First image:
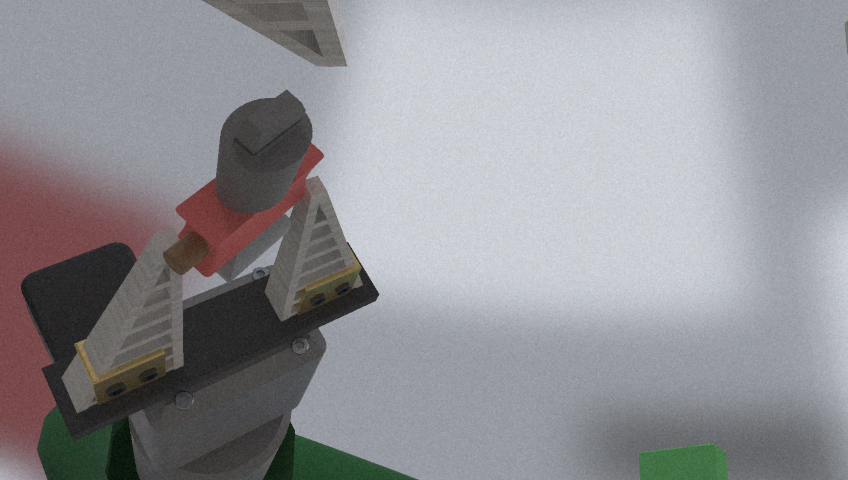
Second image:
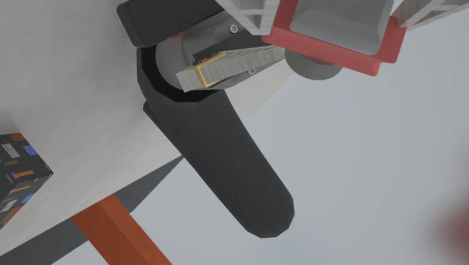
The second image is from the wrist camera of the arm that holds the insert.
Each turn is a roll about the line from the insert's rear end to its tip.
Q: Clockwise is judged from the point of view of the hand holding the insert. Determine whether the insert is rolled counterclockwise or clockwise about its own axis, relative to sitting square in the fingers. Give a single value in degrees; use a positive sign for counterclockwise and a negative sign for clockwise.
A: -20
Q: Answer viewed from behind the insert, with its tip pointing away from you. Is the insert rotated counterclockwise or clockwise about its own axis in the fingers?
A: clockwise
